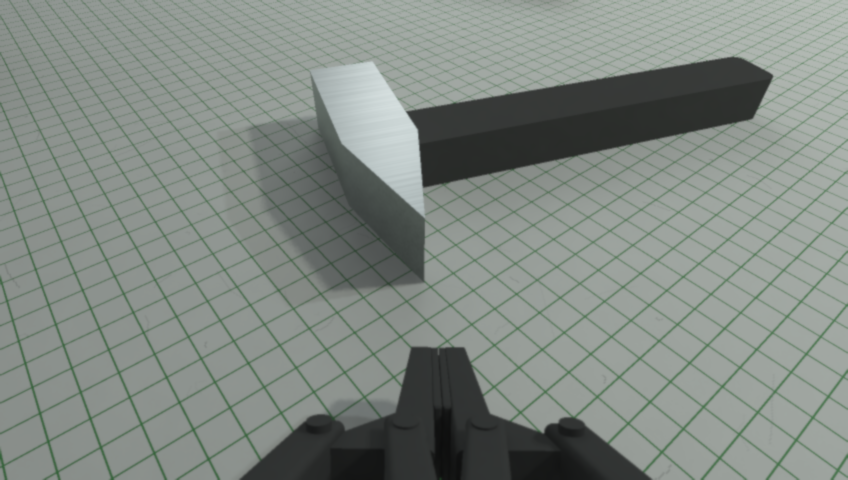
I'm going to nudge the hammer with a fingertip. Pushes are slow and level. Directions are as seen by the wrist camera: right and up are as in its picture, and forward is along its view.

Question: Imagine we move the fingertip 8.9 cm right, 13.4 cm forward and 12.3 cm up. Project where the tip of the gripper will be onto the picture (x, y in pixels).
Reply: (598, 78)

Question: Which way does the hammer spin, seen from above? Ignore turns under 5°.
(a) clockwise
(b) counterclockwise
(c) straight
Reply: b

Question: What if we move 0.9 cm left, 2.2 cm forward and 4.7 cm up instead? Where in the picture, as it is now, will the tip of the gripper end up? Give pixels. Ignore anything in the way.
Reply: (407, 210)
